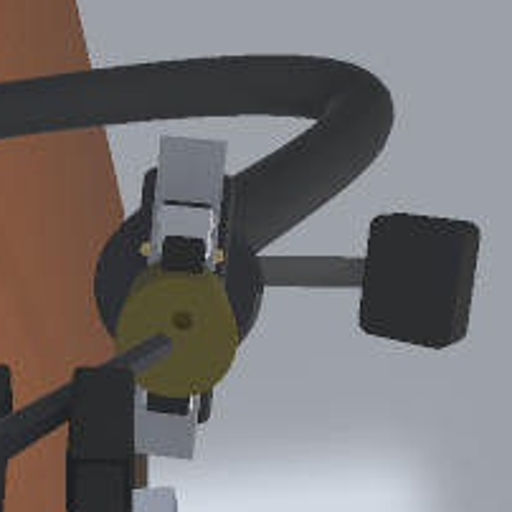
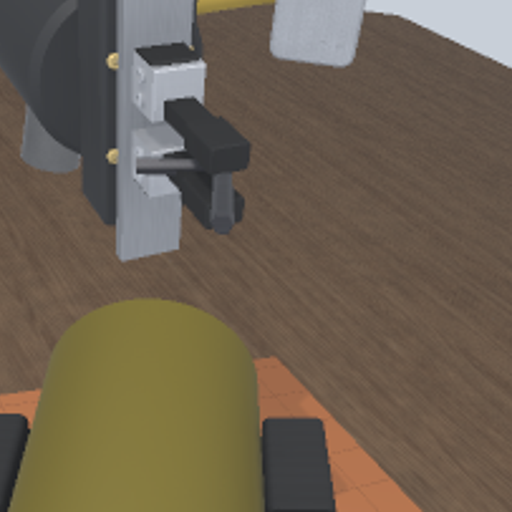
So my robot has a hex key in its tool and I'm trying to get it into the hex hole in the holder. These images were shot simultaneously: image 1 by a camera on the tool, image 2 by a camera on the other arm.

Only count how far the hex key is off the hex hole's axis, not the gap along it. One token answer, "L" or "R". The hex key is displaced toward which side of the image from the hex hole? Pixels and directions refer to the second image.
R
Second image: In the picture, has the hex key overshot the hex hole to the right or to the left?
It has overshot to the right.
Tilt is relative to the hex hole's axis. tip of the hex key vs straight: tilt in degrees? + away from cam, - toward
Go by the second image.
-15°
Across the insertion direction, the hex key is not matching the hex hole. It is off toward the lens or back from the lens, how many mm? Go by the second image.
Back from the lens, 5 mm.
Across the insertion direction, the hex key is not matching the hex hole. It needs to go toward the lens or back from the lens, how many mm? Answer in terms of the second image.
Toward the lens, 5 mm.
